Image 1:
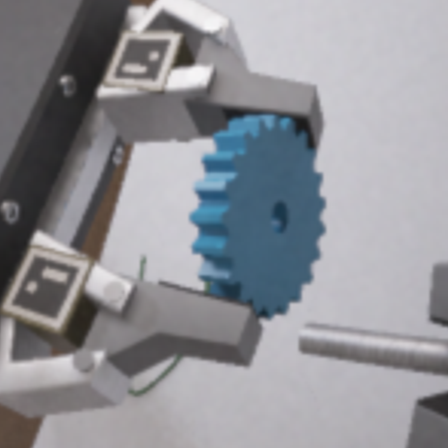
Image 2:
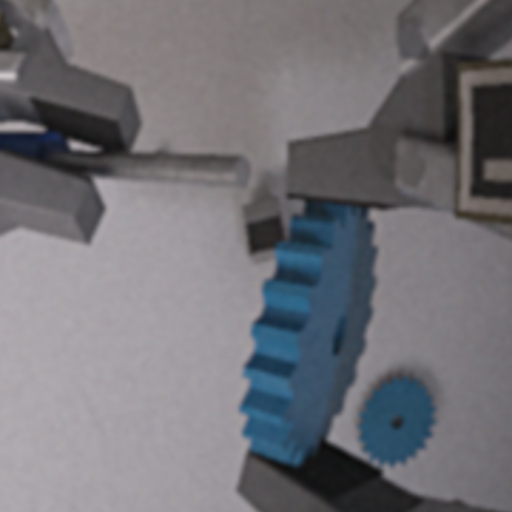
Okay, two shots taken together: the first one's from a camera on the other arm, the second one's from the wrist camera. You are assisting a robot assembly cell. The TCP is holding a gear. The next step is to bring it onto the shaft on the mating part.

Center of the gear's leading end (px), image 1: (280, 217)
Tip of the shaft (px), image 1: (306, 337)
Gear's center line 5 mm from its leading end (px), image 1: (260, 217)
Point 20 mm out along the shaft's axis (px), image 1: (222, 324)
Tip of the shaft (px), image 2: (243, 172)
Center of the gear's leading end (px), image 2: (299, 326)
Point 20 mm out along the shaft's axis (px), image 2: (346, 177)
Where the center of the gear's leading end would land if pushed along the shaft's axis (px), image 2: (230, 311)
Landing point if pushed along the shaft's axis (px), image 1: (340, 218)

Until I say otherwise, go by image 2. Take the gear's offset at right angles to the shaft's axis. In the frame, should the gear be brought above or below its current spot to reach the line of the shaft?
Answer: Above

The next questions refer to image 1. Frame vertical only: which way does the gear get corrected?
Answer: Toward the bottom
